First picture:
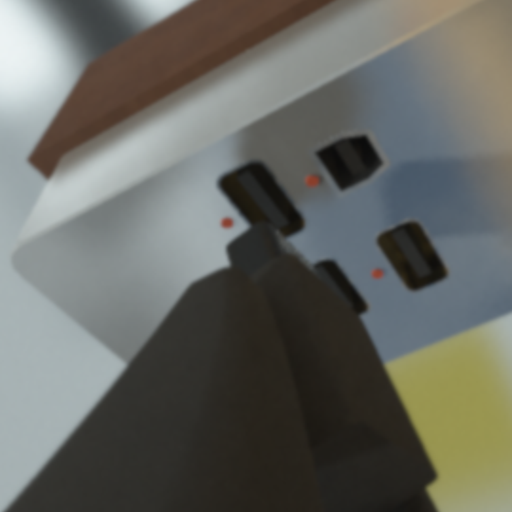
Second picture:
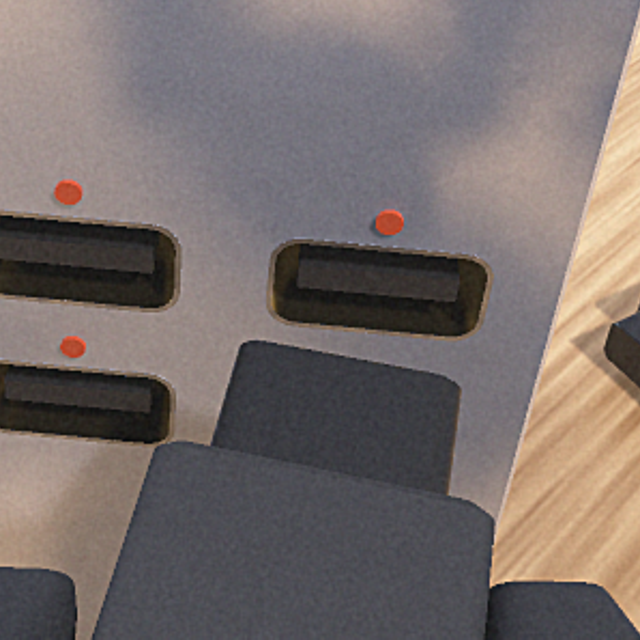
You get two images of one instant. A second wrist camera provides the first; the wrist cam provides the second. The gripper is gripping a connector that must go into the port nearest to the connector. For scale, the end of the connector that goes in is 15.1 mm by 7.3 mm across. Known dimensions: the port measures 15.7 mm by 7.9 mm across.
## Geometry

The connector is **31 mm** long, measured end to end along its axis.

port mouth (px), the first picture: (263, 204)
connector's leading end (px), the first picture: (271, 258)
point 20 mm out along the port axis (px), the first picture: (264, 305)
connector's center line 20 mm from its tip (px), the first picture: (318, 383)
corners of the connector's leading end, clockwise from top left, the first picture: (220, 246), (263, 216), (318, 269), (279, 296)
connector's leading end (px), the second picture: (347, 385)
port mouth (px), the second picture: (377, 290)
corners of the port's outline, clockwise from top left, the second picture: (277, 240), (491, 260), (473, 339), (269, 319)
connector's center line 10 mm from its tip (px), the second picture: (318, 522)
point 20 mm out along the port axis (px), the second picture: (383, 515)
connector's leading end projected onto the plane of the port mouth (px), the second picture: (348, 287)
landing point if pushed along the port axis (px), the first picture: (270, 214)
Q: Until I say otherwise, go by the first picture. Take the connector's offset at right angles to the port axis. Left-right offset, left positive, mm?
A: -1.1 mm
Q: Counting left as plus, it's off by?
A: -1.1 mm
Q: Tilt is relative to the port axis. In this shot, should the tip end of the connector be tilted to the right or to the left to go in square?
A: It should be tilted to the right.
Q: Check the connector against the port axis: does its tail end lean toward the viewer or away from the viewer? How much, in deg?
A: 2.1° away
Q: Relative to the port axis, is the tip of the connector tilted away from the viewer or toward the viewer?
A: toward
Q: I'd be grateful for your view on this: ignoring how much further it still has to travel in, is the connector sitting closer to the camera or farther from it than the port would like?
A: farther
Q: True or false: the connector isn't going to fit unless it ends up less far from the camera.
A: True
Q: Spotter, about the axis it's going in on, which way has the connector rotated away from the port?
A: Counterclockwise
